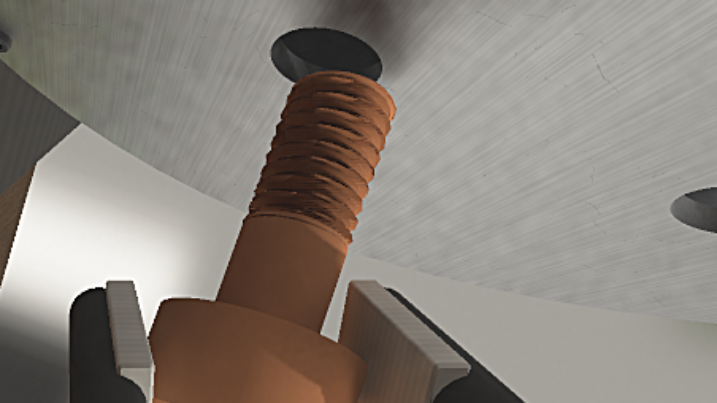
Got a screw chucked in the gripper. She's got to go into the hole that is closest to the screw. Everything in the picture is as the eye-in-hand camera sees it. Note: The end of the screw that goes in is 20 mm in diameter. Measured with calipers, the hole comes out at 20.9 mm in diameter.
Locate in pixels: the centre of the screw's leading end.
(342, 99)
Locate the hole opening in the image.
(324, 62)
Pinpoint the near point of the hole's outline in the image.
(335, 29)
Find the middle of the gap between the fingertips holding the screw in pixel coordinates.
(235, 329)
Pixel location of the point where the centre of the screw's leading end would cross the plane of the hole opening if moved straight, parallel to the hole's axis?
(351, 72)
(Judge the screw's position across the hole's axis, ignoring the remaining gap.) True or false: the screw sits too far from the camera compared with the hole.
True
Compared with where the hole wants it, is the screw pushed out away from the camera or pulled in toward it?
Pushed out
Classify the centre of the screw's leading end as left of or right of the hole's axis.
right
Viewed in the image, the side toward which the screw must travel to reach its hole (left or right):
Left
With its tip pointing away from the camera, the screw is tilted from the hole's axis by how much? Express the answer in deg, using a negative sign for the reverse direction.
1
